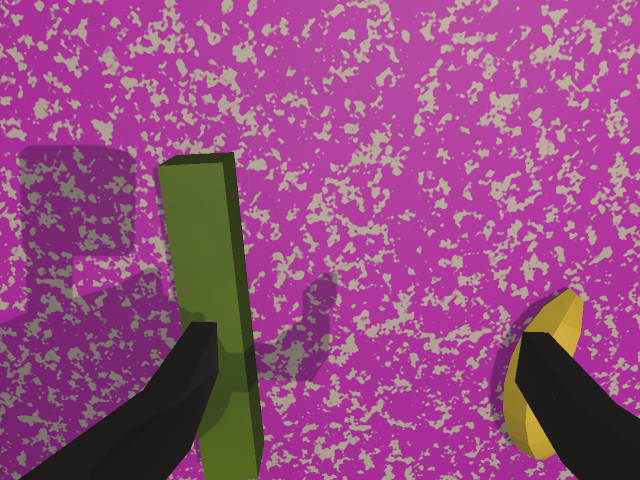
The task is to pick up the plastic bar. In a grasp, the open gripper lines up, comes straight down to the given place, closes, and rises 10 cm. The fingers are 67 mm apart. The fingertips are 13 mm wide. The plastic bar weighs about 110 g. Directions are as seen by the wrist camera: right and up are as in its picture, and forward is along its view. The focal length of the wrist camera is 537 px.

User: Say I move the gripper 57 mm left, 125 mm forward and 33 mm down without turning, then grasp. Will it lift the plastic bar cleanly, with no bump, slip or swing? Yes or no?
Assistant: No
